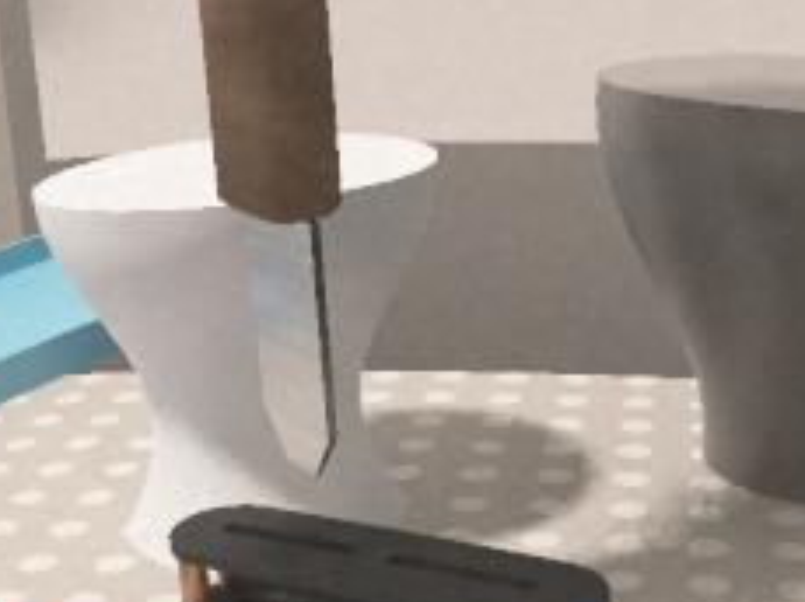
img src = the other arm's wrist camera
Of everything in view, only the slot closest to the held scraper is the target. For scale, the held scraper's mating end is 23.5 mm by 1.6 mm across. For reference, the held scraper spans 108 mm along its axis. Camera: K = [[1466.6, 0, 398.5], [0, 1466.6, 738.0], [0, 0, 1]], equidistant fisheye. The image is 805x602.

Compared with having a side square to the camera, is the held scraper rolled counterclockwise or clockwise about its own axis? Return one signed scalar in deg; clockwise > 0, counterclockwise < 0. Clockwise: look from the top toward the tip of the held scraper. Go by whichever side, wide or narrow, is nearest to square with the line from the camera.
-24.2
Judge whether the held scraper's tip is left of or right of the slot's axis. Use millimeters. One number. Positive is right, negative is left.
+3.2
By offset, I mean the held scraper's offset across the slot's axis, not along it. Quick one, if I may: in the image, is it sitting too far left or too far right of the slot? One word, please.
right
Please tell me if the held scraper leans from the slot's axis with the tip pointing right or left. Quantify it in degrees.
0.6 degrees right
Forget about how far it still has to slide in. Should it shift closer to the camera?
Yes
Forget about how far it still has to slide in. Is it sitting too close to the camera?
No
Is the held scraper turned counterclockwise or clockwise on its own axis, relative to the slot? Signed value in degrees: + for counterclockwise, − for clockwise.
-31.3
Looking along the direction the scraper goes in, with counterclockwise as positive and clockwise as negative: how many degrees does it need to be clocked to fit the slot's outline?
31.3°
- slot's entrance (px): (289, 538)
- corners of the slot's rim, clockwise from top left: (221, 530), (232, 523), (361, 547), (351, 555)
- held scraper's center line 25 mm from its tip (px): (289, 318)
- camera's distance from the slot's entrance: 23.7 cm
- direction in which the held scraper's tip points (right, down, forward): [0.06, 0.84, 0.54]
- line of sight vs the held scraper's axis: 68.2 degrees
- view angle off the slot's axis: 65.7 degrees
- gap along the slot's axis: 10.2 mm
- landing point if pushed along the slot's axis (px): (308, 523)
